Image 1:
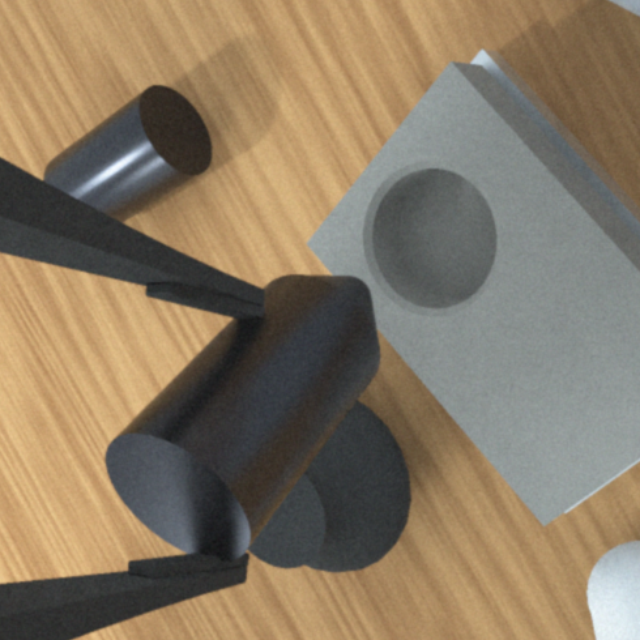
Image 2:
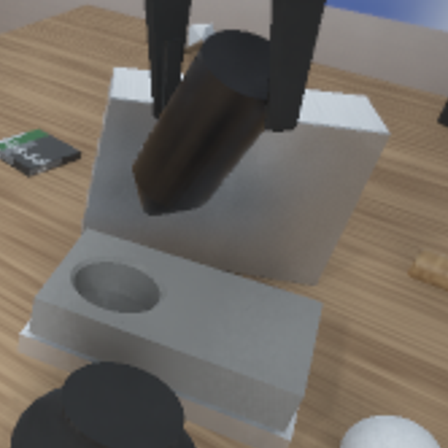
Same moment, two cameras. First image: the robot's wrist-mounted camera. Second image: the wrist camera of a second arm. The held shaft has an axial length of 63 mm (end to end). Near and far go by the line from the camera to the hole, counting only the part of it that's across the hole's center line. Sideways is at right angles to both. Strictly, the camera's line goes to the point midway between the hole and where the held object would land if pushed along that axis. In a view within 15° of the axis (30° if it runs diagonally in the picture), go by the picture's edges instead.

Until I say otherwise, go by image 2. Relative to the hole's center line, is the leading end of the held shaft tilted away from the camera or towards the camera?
Away

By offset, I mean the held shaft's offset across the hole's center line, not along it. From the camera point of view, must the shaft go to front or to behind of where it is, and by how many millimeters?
To behind, 4 mm

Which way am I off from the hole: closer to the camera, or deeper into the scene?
Closer to the camera.
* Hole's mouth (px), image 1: [429, 241]
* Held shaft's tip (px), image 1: [354, 292]
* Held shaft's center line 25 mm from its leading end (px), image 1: [294, 362]
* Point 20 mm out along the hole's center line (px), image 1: [389, 251]
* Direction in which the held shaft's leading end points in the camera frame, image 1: [0.45, -0.63, 0.63]
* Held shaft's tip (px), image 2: [151, 207]
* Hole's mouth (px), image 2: [117, 283]
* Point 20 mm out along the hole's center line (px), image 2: [129, 240]
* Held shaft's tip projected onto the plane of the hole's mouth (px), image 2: [128, 292]
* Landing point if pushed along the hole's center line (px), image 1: [433, 266]

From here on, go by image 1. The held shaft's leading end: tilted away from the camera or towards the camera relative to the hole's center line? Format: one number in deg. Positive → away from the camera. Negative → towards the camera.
-6

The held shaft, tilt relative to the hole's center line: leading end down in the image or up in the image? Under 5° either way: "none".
Up
